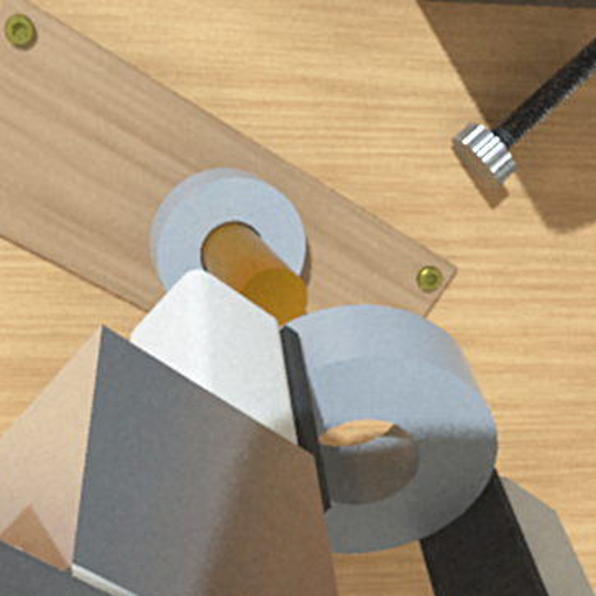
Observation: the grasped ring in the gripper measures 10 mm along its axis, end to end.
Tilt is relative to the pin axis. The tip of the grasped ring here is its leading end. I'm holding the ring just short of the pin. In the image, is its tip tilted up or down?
Up
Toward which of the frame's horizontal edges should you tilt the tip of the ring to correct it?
Toward the bottom edge
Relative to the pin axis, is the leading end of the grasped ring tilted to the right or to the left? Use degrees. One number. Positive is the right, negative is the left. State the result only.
10
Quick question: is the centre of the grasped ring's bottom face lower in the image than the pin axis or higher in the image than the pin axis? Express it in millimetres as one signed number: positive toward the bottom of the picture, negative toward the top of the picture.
-2
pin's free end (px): (273, 302)
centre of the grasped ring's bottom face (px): (347, 406)
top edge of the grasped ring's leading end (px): (362, 303)
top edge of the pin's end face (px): (274, 268)
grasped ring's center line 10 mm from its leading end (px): (361, 461)
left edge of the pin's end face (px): (238, 304)
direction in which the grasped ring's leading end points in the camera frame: [0.00, -0.58, 0.81]
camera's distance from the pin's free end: 15.6 cm
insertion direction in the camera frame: [-0.18, -0.37, 0.91]
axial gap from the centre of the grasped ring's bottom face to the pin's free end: 45 mm
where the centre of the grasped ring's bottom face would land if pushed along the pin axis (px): (256, 292)
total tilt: 17 degrees
